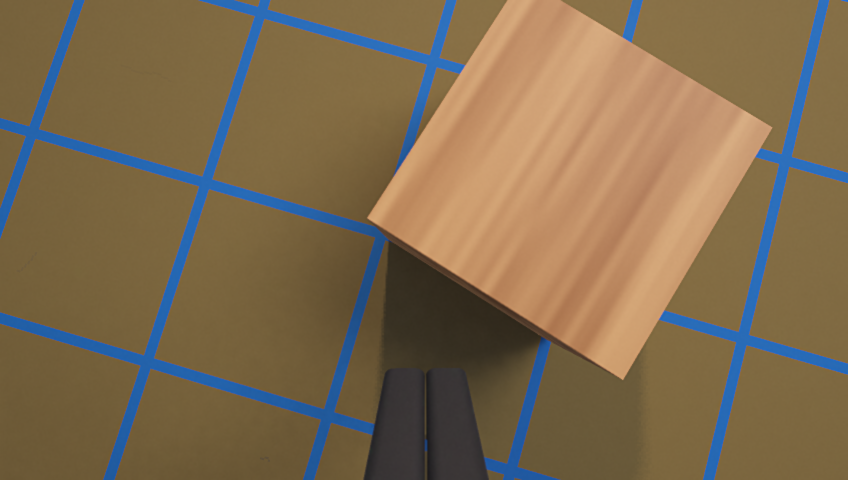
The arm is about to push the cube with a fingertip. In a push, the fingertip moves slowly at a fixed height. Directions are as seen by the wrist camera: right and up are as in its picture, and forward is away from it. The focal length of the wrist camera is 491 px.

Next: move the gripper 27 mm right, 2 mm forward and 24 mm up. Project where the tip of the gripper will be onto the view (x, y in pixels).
[553, 283]

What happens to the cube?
It slides, and turns counterclockwise by about 15° (seen from above).

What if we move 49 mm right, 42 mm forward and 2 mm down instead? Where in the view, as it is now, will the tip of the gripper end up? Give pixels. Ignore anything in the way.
[590, 360]

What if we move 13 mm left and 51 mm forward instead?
[384, 346]

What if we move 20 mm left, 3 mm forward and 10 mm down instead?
[332, 442]

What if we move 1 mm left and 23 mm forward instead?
[421, 370]

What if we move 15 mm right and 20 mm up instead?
[496, 304]

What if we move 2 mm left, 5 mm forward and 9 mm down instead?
[416, 432]
